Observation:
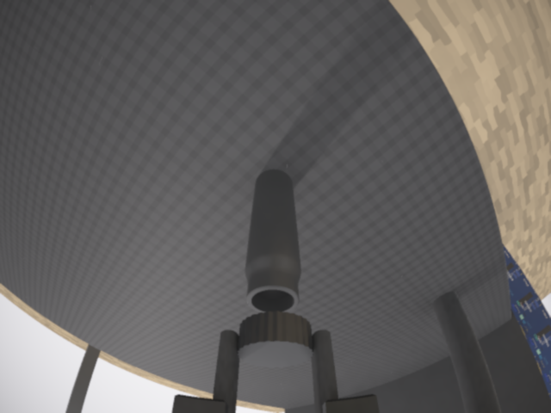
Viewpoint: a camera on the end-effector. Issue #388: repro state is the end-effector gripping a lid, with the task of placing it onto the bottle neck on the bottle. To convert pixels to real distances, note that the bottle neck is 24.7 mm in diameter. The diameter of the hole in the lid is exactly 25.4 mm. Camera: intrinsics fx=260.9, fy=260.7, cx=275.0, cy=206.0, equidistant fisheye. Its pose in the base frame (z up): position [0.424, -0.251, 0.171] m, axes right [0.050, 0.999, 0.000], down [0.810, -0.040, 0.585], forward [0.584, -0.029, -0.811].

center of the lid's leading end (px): [275, 328]
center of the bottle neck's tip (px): [272, 301]
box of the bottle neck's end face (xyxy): [247, 287, 298, 314]
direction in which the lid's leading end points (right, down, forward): [0.00, -0.59, 0.81]
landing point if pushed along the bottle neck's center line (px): [275, 296]

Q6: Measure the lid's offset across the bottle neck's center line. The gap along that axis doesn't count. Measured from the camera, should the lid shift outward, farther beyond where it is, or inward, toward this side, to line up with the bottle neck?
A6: Outward

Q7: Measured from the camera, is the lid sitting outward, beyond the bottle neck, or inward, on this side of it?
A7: Inward

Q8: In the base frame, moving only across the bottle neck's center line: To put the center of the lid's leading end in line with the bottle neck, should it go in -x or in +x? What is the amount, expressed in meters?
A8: +x, 0.0044 m

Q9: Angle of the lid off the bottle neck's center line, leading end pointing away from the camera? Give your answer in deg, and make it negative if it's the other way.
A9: 0.0

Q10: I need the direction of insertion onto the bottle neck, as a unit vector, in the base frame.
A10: [0.00, 0.00, -1.00]

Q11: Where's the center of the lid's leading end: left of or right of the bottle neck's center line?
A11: right

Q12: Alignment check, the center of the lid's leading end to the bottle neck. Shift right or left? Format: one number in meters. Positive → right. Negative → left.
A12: -0.0012
